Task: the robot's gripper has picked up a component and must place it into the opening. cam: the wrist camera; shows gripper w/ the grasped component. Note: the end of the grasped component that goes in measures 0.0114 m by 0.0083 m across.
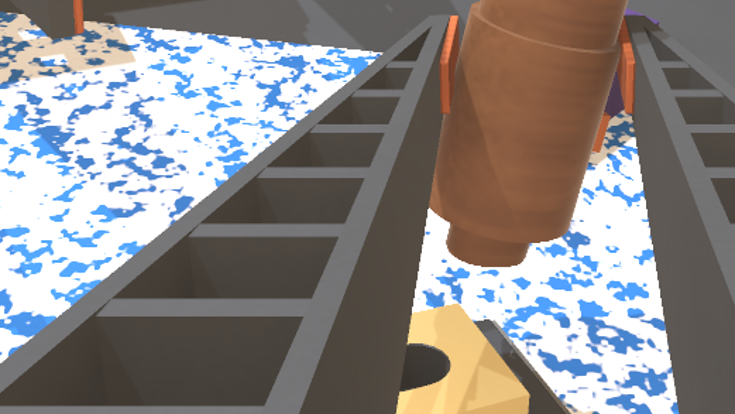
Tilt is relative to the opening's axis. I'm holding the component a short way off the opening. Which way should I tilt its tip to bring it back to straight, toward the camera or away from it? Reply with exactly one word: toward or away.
away

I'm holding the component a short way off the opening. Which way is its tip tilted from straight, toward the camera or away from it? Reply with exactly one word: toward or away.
toward

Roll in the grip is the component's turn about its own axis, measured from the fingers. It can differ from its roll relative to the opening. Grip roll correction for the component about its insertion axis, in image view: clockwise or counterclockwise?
clockwise

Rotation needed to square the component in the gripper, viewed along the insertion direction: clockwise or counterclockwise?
Clockwise

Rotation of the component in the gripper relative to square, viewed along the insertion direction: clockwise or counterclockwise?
Counterclockwise

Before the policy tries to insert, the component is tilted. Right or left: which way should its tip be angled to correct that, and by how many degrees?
Right, 10.5 degrees

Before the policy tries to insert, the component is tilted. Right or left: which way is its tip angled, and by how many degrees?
Left, 10.5 degrees

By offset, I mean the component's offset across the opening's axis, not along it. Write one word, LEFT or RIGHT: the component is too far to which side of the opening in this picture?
RIGHT

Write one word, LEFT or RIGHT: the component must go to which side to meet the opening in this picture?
LEFT

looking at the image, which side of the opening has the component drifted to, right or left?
right

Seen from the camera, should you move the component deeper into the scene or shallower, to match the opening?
Shallower

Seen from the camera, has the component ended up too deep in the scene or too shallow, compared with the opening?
Too deep

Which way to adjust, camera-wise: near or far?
Near.
